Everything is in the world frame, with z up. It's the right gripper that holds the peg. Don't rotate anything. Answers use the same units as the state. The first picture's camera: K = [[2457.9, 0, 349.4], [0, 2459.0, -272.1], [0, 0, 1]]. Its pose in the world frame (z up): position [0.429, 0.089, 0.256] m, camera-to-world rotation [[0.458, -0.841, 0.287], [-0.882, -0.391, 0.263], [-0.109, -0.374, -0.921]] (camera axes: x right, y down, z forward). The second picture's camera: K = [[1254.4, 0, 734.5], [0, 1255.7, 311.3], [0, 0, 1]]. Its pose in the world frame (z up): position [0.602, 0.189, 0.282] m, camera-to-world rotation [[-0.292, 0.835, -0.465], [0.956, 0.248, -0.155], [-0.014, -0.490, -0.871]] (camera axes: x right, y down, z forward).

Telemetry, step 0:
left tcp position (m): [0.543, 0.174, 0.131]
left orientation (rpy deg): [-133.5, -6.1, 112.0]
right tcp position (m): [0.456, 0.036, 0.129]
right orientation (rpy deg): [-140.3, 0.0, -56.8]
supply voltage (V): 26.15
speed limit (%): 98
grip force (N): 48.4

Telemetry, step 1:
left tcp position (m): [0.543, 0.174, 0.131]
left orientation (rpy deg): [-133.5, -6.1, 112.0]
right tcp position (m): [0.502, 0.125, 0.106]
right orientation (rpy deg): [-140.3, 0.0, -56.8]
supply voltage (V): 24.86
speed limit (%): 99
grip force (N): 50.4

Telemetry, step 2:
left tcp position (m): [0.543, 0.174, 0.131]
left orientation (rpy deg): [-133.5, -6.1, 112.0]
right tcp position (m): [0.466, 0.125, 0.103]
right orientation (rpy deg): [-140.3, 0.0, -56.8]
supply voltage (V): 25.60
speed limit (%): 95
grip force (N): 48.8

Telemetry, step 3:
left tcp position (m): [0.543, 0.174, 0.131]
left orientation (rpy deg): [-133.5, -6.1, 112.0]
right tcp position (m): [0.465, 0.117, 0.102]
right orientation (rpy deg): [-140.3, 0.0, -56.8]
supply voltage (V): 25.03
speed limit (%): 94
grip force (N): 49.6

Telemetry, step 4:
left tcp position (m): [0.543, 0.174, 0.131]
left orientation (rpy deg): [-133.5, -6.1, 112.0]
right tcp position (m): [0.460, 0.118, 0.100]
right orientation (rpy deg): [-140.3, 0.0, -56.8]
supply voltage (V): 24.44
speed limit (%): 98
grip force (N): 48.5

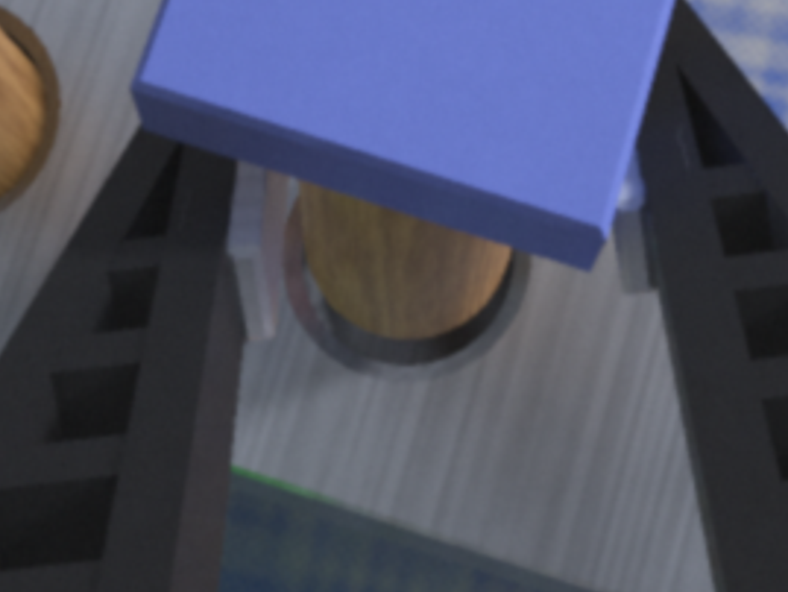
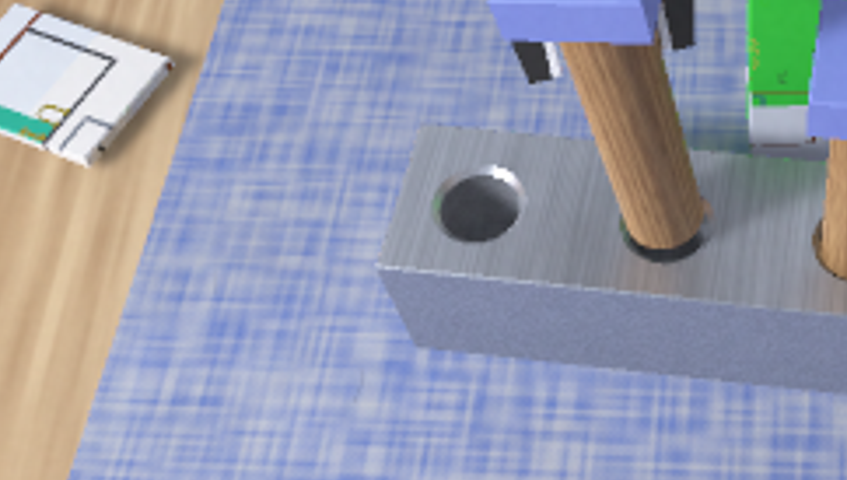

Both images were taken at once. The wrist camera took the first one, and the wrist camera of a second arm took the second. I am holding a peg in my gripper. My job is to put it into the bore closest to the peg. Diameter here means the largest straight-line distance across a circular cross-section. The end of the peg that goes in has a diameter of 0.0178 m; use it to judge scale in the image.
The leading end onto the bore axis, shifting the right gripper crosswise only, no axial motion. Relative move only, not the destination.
[-0.001, 0.000, 0.000]
